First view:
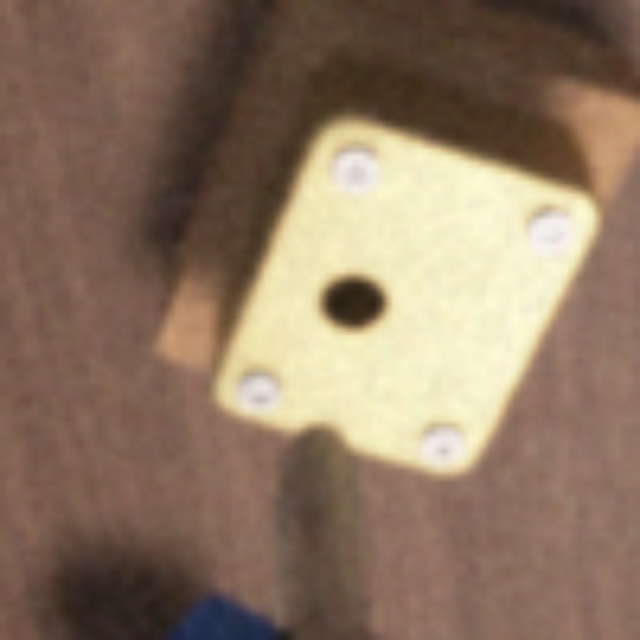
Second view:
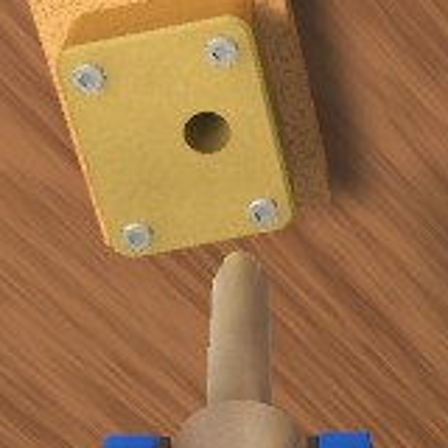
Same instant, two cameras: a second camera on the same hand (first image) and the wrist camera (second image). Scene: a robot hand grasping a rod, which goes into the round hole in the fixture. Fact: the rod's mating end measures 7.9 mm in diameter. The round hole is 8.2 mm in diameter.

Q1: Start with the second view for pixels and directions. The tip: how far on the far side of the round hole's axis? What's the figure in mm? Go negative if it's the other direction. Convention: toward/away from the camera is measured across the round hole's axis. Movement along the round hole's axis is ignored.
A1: 2.9
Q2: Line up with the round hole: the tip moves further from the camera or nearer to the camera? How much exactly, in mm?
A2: nearer, 2.9 mm
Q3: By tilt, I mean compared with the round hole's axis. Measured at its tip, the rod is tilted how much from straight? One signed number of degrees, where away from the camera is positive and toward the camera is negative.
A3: -2°
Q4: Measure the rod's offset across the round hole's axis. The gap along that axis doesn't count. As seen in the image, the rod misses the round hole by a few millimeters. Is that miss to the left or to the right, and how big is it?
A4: To the right, 6.8 mm
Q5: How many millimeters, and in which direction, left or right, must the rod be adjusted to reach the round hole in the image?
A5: 6.8 mm, left
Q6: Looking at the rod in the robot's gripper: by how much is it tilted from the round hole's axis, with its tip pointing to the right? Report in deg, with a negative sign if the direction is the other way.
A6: -1
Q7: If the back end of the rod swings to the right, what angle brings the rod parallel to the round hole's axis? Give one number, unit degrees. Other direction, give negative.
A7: -1
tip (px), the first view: [320, 442]
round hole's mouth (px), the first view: [353, 303]
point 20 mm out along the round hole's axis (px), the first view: [356, 410]
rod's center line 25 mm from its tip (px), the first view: [322, 615]
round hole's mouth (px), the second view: [207, 133]
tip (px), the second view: [240, 265]
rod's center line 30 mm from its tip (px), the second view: [238, 422]
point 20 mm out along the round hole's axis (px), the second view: [200, 195]
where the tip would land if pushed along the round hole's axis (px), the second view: [245, 150]
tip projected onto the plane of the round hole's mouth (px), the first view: [320, 255]
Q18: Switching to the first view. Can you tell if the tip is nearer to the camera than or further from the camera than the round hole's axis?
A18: nearer
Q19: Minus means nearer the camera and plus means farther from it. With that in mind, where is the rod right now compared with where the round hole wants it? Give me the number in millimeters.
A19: -6.4 mm
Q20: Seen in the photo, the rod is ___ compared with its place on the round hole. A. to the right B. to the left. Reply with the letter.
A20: B
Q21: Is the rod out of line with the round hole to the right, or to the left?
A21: left
